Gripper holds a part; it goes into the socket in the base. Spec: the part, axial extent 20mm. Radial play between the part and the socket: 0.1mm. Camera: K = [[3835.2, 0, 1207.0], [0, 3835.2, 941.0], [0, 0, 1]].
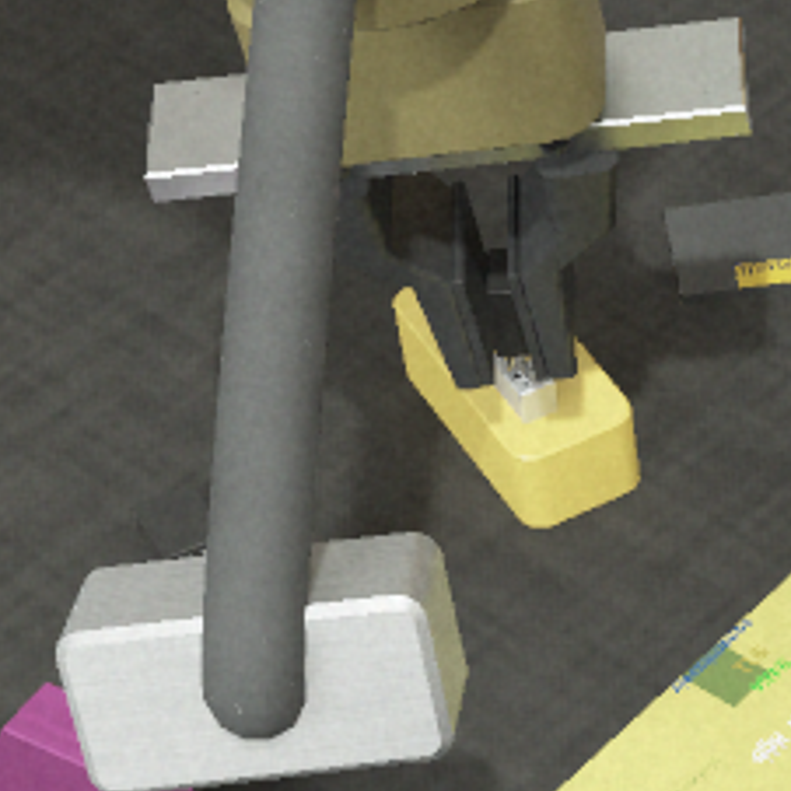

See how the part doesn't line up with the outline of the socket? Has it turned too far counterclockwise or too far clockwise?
clockwise
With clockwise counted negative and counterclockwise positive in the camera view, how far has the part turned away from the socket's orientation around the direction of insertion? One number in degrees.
-28°
